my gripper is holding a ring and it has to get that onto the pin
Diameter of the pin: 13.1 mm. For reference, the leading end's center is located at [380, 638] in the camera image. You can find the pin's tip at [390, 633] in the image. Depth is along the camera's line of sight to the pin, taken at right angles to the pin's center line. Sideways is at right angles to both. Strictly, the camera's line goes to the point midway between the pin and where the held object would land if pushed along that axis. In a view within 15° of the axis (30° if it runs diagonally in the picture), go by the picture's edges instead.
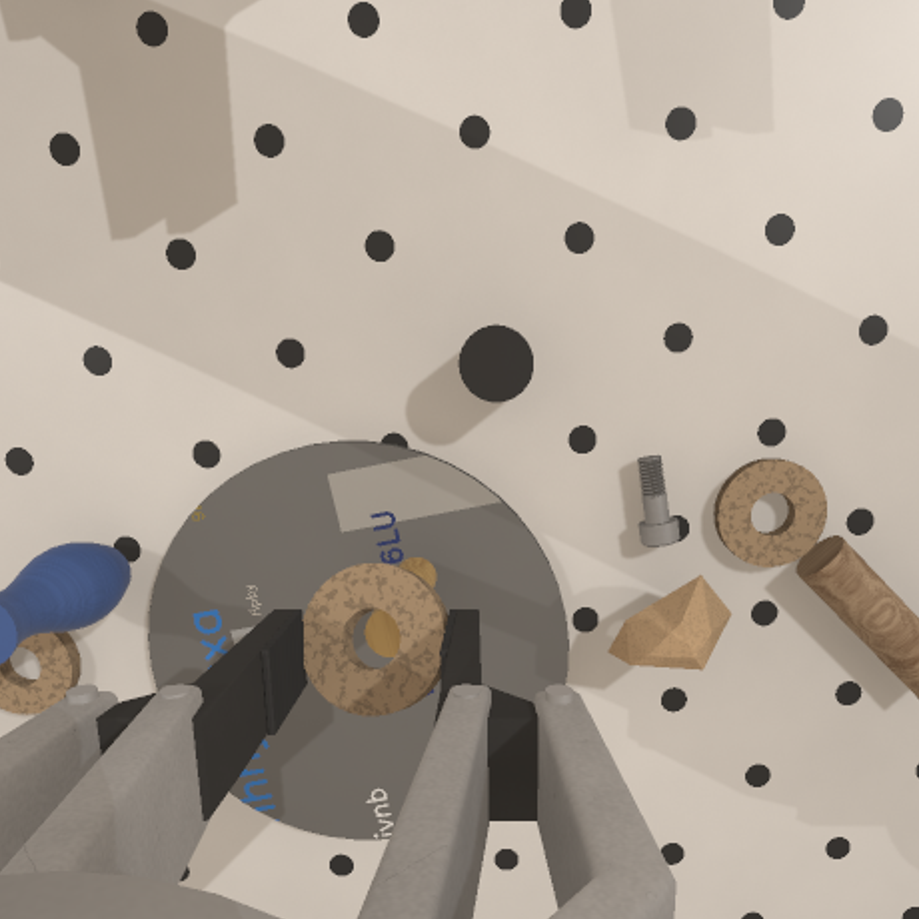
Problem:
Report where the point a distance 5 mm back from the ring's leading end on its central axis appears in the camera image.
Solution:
[372, 638]
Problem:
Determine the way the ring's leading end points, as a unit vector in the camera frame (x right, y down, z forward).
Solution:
[0.20, 0.10, 0.98]
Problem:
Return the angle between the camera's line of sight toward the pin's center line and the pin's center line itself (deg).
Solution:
21
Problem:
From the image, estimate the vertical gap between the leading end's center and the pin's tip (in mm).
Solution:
14
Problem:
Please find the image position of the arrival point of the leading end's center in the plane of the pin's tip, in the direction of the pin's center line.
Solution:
[389, 620]
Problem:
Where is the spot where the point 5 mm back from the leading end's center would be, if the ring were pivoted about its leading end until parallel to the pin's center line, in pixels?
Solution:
[377, 645]
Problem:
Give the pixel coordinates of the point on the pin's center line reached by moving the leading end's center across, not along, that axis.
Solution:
[382, 652]
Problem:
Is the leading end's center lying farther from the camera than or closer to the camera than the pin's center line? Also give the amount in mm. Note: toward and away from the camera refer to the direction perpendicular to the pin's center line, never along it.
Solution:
3 mm closer
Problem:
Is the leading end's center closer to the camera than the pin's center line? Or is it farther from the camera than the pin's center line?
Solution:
Closer
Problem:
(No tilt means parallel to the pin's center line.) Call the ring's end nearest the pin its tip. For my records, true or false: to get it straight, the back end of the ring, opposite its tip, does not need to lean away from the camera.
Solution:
False
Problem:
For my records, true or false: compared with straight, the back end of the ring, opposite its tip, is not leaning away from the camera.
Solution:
True
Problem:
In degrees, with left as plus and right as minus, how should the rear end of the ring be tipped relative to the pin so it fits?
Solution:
-18°
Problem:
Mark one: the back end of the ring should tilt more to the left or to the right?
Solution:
right
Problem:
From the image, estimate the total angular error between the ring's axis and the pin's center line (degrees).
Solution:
22
